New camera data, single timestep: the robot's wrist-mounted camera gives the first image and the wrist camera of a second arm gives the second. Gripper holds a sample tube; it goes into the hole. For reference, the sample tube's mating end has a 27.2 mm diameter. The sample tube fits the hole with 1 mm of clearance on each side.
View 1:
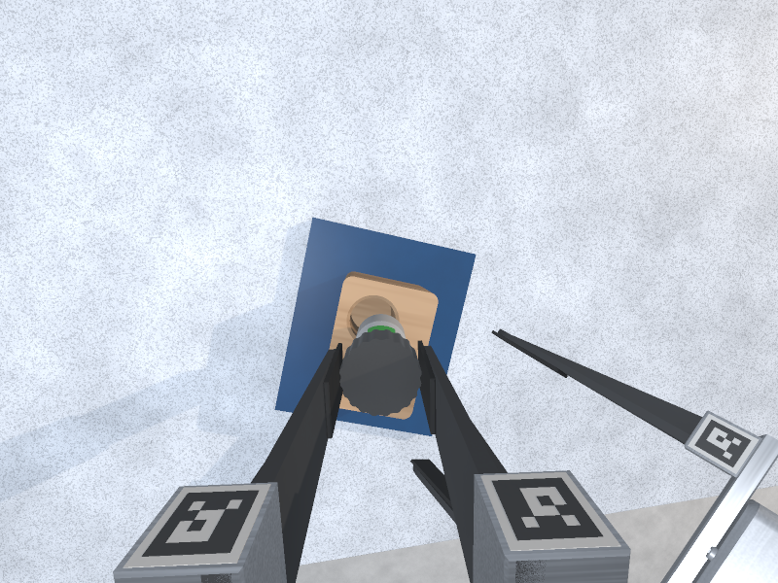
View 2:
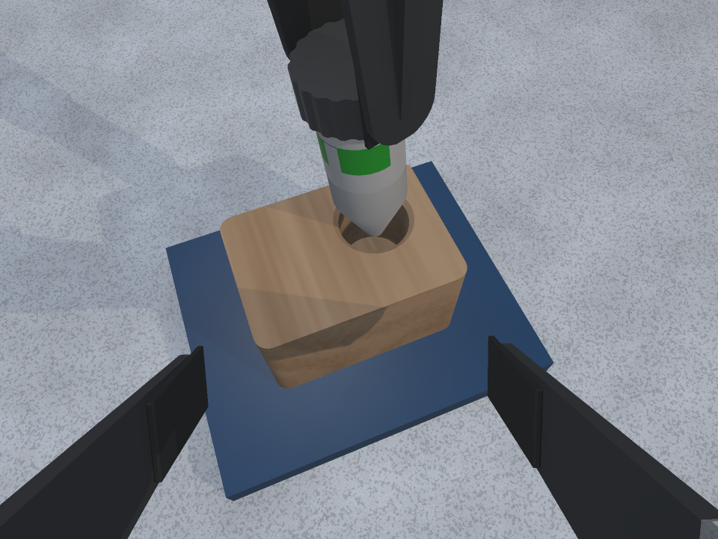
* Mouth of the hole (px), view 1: (373, 321)
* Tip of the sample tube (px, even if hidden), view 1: (380, 325)
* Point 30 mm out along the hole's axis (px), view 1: (375, 332)
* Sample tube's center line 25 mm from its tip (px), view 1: (380, 337)
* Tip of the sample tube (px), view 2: (374, 229)
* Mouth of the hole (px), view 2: (373, 218)
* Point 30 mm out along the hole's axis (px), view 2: (373, 170)
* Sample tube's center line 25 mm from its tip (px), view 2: (369, 189)
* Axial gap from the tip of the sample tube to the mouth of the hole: 0.7 mm
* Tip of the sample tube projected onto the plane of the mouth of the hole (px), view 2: (374, 230)
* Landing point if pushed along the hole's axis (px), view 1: (380, 325)
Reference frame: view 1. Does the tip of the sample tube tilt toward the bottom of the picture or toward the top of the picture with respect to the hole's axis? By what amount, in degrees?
3.3 deg up
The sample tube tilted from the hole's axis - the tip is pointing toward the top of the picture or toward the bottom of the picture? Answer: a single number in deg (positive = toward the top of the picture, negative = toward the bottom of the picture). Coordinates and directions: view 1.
3.3
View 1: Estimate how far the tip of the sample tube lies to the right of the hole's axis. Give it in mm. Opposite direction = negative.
5.0
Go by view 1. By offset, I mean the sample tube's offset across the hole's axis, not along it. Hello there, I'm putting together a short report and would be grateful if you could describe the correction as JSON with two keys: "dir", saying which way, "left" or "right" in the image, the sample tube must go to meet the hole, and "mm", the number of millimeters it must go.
{"dir": "left", "mm": 5.0}
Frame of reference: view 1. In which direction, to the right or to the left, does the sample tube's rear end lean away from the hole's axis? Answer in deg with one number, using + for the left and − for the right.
3.5
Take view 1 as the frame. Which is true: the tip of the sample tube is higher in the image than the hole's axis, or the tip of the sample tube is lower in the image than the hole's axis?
Lower
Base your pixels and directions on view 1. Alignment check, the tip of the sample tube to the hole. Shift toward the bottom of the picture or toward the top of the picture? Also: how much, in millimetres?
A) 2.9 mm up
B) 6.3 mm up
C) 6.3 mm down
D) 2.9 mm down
A
